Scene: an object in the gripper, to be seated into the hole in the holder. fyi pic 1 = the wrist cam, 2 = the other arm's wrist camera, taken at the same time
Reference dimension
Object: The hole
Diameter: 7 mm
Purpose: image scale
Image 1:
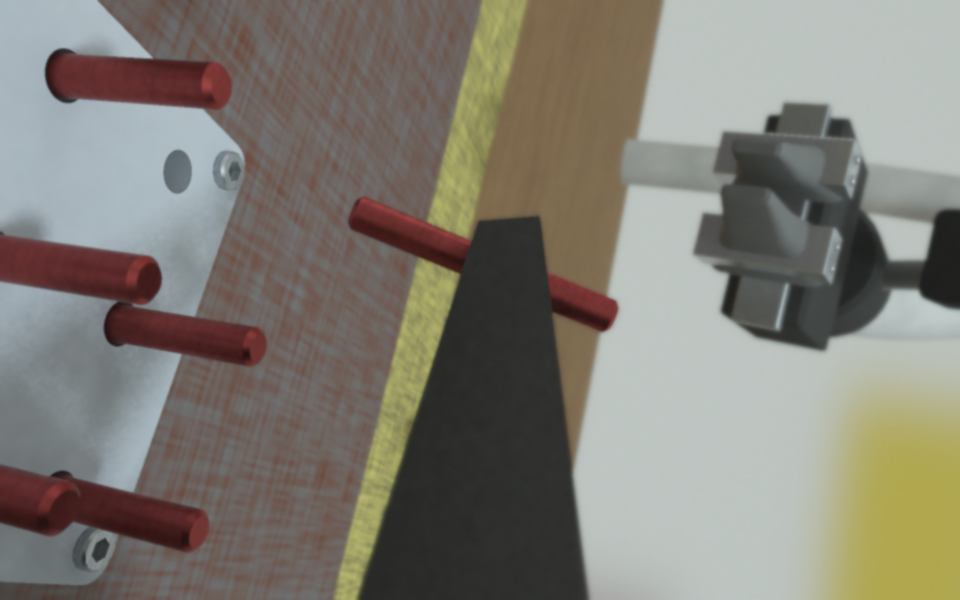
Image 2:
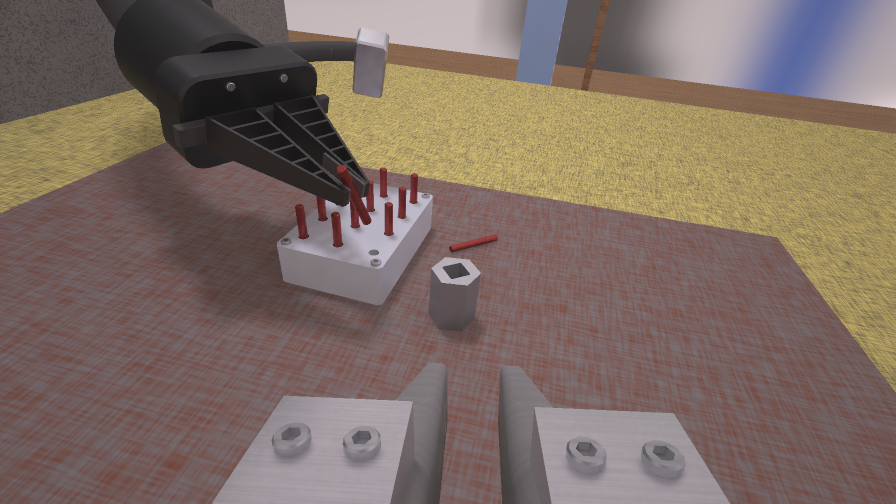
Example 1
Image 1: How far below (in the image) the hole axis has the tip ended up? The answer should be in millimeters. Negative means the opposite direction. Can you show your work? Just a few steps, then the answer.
Tip at [353, 211], hole at [178, 171]
Gap along the axis ≈ 27.4 mm
Pushed straight in, it lands at [205, 194]
Its miss has a component of 19.2 px toward the bottom of the picture
Scale that way ≈ 6.19 px/mm
Offset = 19.2 / 6.19 = 3.1 mm
=> 3.1
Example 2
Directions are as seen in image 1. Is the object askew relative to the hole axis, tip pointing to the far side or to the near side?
Near side
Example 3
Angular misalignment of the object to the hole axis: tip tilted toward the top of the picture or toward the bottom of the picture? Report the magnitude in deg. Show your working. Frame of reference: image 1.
Tip at [353, 211]
30 mm back along its center line: [529, 283]
If it were straight, that would be at [537, 232]
The difference has a component of 54.6 px toward the bottom of the picture
At about 6.57 px/mm, that's 54.6 / 6.57 = 8.3 mm
Its tail end leans asin(8.3 / 30) = 16° that way, so its tip points toward the top of the picture
=> 16 deg up
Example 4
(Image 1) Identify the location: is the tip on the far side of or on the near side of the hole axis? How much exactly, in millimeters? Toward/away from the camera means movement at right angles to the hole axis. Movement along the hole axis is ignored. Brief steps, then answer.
Image 1: tip at [353, 211], hole at [178, 171]
Image 2: tip at [367, 222], hole at [373, 252]
Let g be the gap along the axis, d the offset away from image 1's camera, and s the offset downward in image 1
s ≈ 3.1 mm
In image 1 it looks 26.1 mm out along the axis: 0.79 g + 0.62 d - 0.01 s = 26.1
In image 2 it looks 18.4 mm out along the axis: 0.82 g - 0.57 d + 0.01 s = 18.4
Solving: g = 27.4 mm, d = 7.2 mm
=> 7.2 mm to the far side
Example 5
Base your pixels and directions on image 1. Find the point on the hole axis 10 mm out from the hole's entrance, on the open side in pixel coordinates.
[232, 177]
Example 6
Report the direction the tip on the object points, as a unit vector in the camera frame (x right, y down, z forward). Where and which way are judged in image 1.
[-0.92, -0.38, -0.03]
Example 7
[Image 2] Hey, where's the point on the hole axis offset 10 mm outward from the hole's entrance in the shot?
[373, 239]
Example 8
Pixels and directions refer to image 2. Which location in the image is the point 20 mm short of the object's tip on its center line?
[356, 199]
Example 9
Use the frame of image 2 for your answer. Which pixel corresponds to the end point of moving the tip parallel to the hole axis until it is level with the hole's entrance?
[368, 259]
